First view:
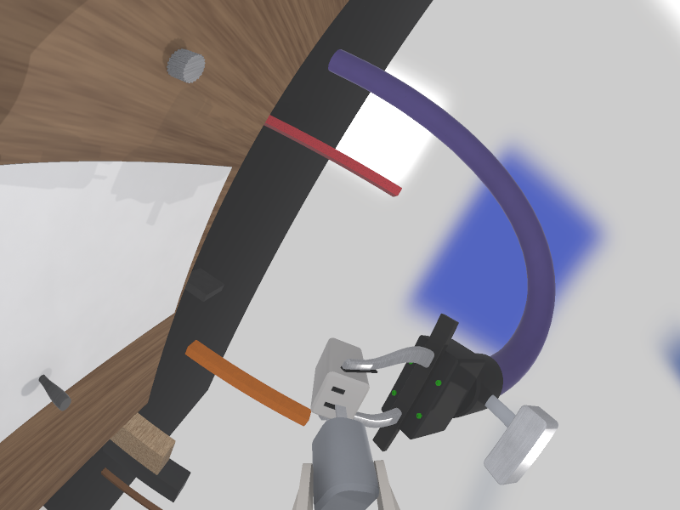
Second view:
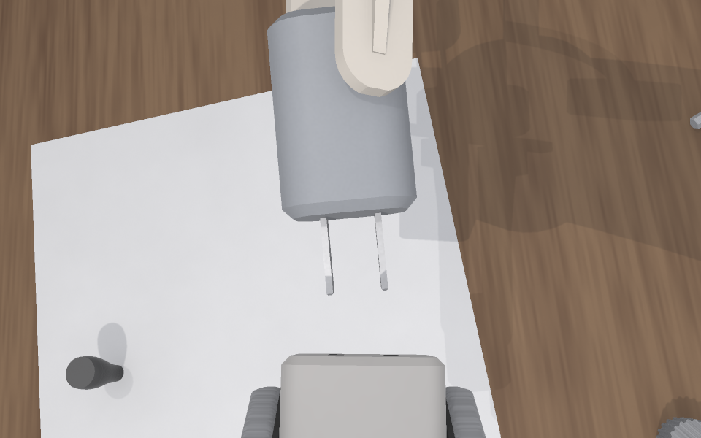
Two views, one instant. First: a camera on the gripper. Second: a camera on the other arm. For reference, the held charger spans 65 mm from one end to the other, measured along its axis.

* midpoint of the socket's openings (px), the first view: [334, 398]
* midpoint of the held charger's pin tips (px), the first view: [335, 413]
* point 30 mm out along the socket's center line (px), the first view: [334, 426]
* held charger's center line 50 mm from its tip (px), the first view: [343, 480]
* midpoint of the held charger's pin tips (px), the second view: [357, 292]
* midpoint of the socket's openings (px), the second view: [363, 354]
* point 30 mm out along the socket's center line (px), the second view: [364, 227]
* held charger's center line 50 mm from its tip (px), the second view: [338, 83]
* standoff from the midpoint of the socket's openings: 14.4 mm
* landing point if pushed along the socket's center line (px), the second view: [357, 354]
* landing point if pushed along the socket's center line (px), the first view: [335, 400]
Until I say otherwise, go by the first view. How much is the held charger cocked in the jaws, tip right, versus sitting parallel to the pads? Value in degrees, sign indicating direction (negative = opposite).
-4
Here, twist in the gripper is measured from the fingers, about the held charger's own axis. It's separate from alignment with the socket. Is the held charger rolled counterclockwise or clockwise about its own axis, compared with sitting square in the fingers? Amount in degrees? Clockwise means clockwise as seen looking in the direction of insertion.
clockwise, 27°
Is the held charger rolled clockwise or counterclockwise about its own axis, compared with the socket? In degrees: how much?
clockwise, 1°
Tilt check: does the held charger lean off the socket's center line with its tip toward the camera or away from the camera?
toward
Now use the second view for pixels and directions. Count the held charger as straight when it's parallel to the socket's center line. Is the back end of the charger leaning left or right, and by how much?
Left, 6°
